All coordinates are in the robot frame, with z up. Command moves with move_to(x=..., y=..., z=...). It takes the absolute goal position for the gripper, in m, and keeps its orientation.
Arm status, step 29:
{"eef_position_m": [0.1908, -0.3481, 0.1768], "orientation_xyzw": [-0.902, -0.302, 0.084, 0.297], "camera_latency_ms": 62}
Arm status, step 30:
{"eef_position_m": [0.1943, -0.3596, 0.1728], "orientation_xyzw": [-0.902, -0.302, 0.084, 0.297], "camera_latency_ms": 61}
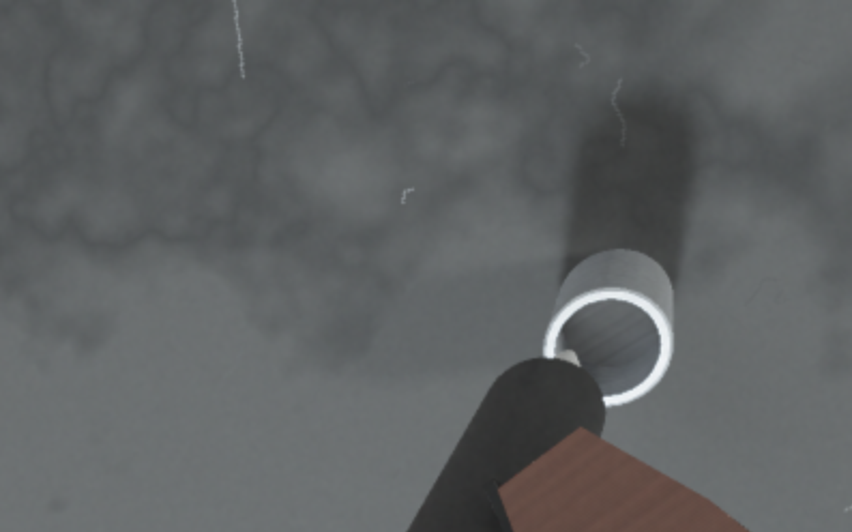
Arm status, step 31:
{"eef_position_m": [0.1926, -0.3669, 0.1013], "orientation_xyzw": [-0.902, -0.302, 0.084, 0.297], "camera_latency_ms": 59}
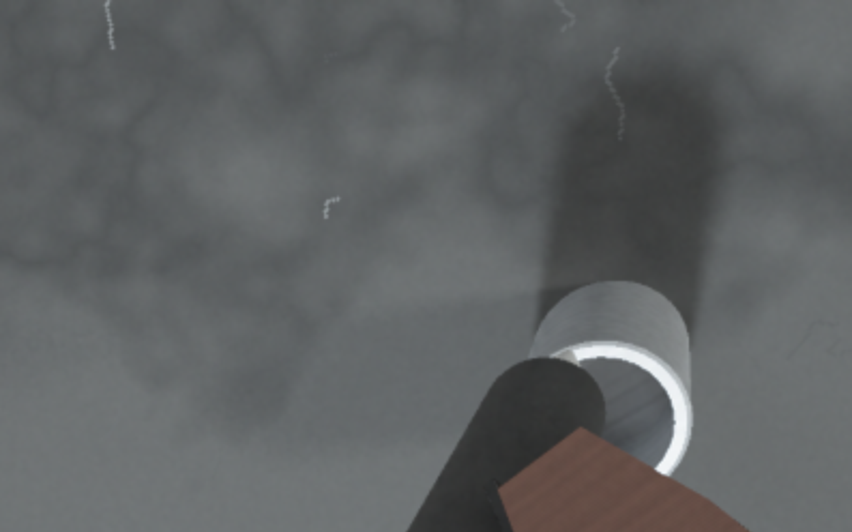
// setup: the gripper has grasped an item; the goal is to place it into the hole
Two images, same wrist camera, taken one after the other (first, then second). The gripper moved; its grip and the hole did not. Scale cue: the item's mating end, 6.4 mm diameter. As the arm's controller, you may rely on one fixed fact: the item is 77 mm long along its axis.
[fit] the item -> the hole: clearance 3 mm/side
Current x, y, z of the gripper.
[0.1926, -0.3669, 0.1013]
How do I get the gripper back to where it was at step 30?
move_to(x=0.1943, y=-0.3596, z=0.1728)
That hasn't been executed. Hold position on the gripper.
move_to(x=0.1926, y=-0.3669, z=0.1013)
